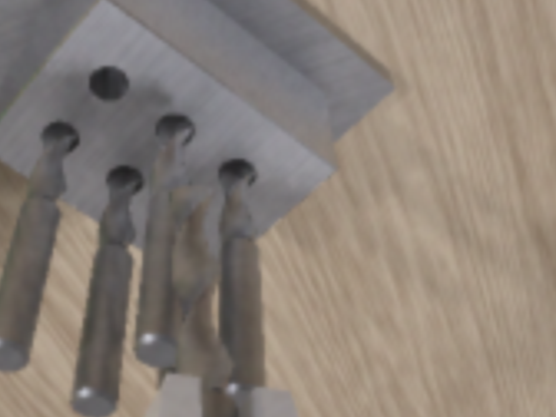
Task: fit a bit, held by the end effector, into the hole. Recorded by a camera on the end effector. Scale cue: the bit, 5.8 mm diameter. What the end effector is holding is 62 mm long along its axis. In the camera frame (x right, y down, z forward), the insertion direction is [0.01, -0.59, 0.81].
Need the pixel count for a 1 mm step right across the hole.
6.7
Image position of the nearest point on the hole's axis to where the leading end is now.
[88, 181]
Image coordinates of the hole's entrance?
[109, 83]
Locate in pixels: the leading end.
[191, 193]
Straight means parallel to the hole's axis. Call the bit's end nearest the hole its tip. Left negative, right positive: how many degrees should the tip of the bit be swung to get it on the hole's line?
4°
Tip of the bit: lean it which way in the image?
Right
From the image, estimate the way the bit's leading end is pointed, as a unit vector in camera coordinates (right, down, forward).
[-0.06, -0.59, 0.80]
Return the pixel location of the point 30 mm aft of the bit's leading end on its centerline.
[204, 373]
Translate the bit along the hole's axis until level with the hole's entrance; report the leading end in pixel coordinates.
[195, 93]
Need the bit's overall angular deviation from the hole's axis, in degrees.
4°
